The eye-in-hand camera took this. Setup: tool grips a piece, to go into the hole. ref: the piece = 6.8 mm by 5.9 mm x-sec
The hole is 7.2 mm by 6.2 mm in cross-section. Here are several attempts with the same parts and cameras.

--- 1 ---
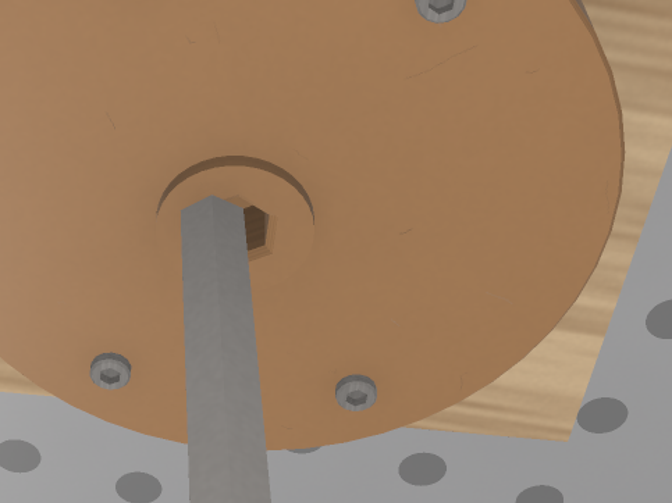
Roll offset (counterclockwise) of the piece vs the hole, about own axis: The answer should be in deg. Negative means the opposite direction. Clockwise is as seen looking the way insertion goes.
6
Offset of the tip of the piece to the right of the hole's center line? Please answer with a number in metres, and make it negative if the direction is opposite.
-0.0022
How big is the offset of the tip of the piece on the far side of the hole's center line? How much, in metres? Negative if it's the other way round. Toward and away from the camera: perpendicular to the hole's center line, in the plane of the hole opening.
-0.0014
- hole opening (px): (234,231)
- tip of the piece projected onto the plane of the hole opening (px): (211,219)
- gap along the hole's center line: 0.0003 m

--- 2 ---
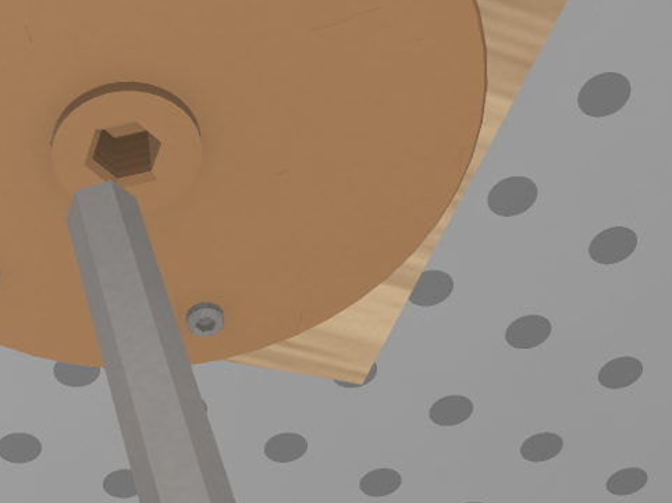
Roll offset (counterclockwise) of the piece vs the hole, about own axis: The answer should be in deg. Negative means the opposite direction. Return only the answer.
0
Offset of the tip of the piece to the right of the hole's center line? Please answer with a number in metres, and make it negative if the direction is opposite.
-0.0029
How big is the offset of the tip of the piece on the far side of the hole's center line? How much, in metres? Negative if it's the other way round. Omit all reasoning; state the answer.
-0.0020
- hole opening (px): (127,154)
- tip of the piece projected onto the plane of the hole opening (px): (97,139)
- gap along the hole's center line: 0.0108 m

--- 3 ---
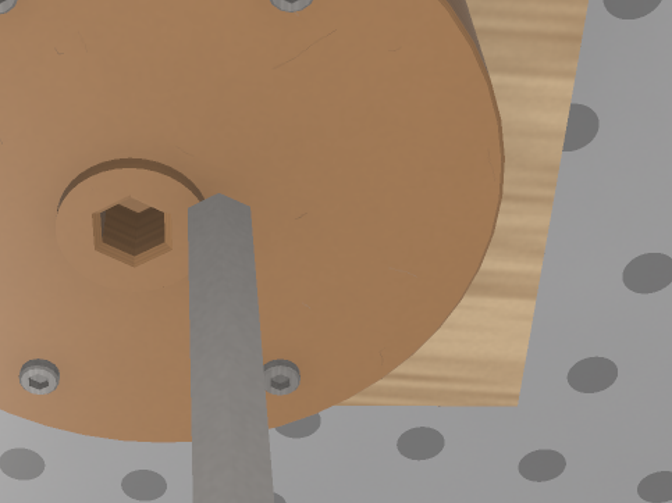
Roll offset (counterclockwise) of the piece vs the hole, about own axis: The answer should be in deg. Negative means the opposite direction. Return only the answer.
0
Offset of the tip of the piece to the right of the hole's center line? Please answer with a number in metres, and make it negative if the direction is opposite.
0.0082
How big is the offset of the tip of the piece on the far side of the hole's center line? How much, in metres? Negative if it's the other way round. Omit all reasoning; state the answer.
-0.0040
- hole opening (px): (132,231)
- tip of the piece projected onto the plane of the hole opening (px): (219,202)
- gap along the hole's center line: 0.0027 m

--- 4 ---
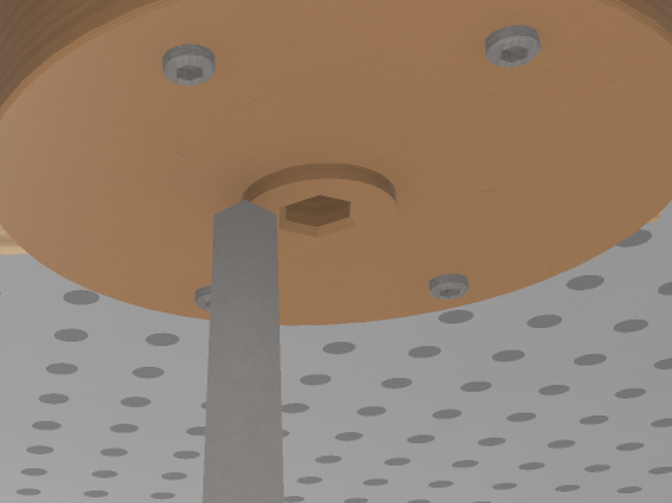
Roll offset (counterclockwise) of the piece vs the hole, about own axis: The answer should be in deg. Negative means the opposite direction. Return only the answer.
-2
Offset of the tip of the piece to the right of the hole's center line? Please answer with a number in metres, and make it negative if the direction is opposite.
-0.0070
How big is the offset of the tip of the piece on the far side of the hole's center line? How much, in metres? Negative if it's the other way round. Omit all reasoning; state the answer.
-0.0029
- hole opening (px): (318,216)
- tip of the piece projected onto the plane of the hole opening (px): (244,207)
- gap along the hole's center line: 0.0020 m

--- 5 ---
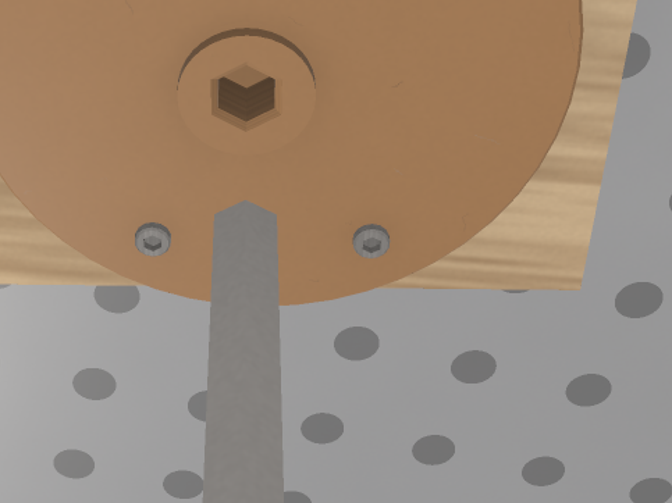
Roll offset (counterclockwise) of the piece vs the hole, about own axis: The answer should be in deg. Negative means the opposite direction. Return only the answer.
0
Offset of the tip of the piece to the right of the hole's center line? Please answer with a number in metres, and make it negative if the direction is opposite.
0.0000
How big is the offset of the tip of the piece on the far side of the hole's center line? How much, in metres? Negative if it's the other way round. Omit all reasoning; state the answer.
0.0000
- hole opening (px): (246,97)
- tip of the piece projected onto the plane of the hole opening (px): (246,97)
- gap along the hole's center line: 0.0239 m

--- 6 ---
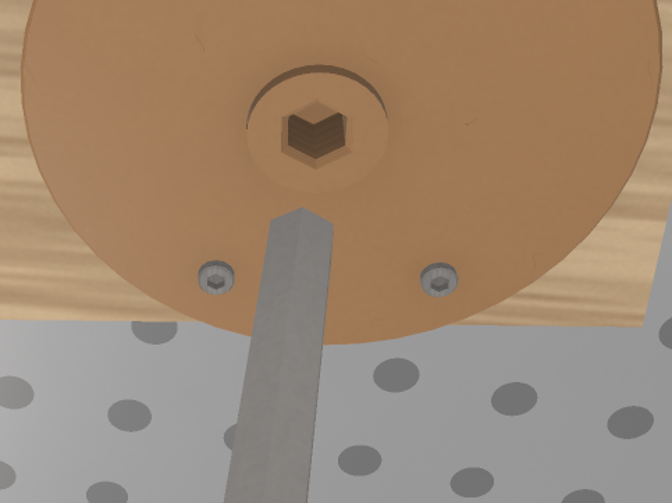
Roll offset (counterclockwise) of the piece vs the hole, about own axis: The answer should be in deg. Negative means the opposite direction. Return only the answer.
0
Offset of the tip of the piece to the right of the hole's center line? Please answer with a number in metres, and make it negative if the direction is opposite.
-0.0022
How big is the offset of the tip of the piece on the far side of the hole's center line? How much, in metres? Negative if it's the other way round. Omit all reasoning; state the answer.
-0.0014
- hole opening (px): (317,134)
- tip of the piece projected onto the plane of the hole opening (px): (296,125)
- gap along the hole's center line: 0.0199 m

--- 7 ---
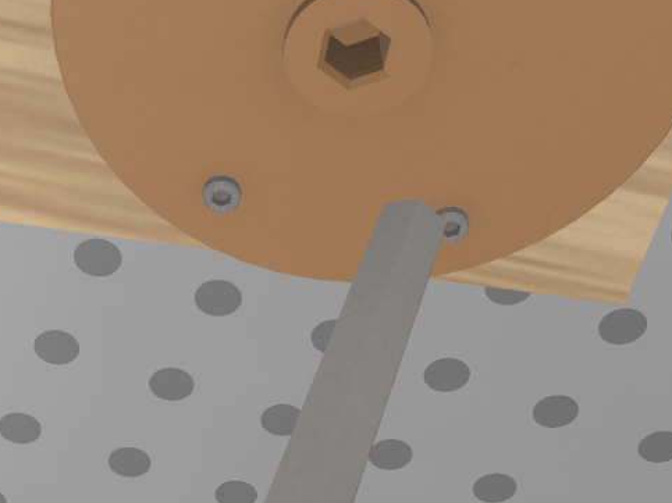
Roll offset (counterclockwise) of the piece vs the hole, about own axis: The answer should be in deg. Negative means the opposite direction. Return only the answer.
1
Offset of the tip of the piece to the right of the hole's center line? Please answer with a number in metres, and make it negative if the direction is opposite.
0.0028
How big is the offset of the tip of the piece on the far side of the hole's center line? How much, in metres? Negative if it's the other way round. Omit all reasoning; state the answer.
0.0070
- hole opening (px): (358,53)
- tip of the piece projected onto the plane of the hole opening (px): (393,106)
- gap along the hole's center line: 0.0208 m

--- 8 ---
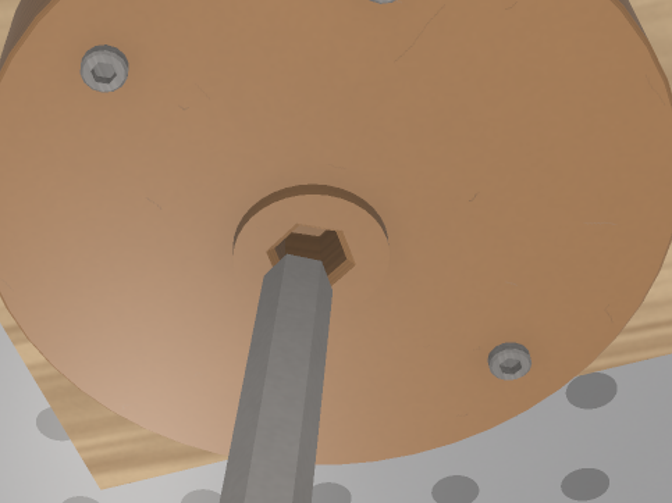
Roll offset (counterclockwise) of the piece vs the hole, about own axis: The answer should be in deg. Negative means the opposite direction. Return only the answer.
1
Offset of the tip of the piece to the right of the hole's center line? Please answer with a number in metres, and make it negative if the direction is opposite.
-0.0013
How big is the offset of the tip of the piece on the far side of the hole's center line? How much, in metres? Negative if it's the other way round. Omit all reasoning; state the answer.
0.0014
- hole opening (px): (311,258)
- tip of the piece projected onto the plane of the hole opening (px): (298,270)
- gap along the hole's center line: 0.0018 m
